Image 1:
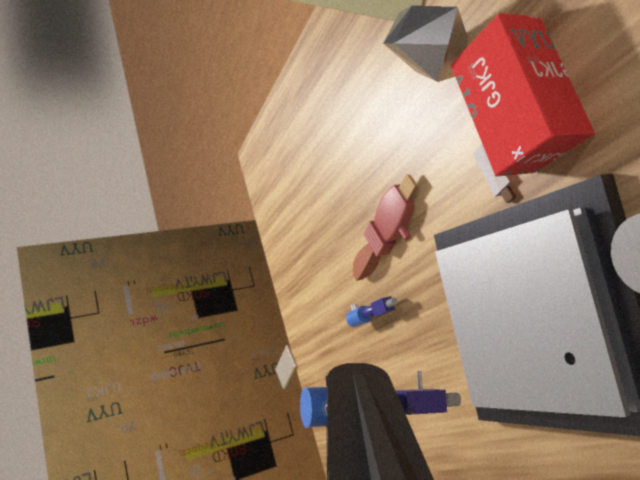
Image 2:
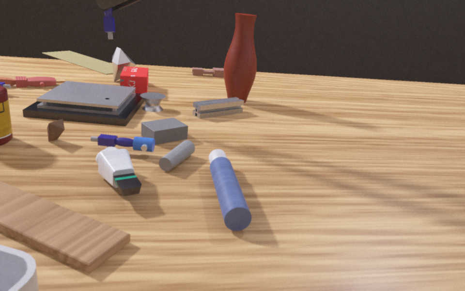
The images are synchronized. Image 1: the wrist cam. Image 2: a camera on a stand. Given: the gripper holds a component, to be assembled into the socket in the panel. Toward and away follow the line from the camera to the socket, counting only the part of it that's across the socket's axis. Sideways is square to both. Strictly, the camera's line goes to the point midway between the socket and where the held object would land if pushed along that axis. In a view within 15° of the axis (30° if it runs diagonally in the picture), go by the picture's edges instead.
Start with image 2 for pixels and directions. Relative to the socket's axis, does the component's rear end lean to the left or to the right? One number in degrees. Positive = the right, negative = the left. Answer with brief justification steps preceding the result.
Tip at [110, 39]
20 mm back along its center line: [108, 17]
If it were straight, that would be at [110, 17]
The difference has a component of 1.4 px to the left
At about 1.08 px/mm, that's 1.4 / 1.08 = 1.3 mm
Its rear end leans asin(1.3 / 20) = 4° that way, so its tip points to the right
=> -4
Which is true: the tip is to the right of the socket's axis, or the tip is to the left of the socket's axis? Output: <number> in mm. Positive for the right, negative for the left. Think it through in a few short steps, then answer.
Tip at [110, 39], socket at [107, 98]
Gap along the axis ≈ 61.0 mm
Pushed straight in, it lands at [111, 99]
Its miss has a component of 4.5 px to the right
Scale that way ≈ 1.01 px/mm
Offset = 4.5 / 1.01 = 4.5 mm
=> 4.5
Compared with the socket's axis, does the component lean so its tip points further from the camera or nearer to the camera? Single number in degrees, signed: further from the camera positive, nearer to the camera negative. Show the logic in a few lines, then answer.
If it were straight, the component would be seen about 82° from end-on
It's seen about 95° from end-on
Its rear end leans 95 - 82 = 13° further from the camera, so its tip points nearer to the camera
=> -13
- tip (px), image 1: [457, 399]
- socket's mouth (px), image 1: [569, 358]
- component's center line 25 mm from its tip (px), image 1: [388, 403]
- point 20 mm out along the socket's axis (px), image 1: [533, 370]
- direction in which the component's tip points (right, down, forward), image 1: [0.95, 0.05, 0.32]
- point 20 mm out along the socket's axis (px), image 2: [106, 79]
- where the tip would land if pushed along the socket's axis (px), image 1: [579, 357]
